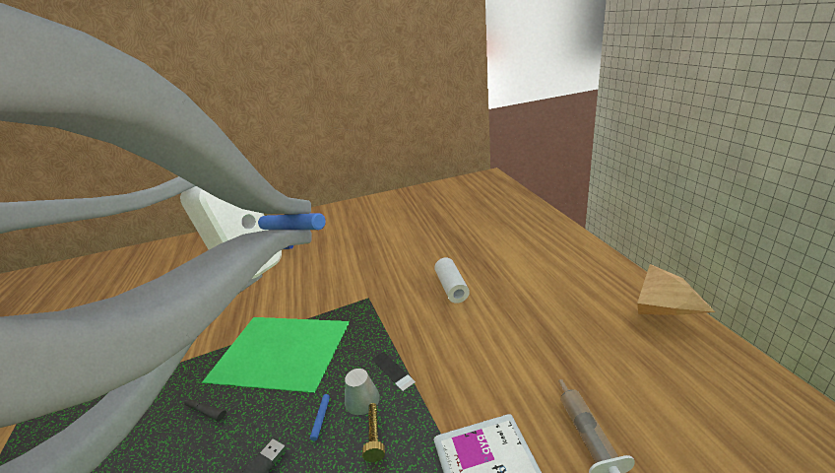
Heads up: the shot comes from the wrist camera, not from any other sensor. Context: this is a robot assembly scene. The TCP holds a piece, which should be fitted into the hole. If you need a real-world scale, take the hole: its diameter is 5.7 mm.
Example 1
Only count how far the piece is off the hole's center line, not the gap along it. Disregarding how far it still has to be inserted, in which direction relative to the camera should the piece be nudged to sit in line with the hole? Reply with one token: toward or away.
toward
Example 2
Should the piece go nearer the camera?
Yes
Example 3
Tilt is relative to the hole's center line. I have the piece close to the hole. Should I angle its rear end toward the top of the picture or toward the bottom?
Bottom
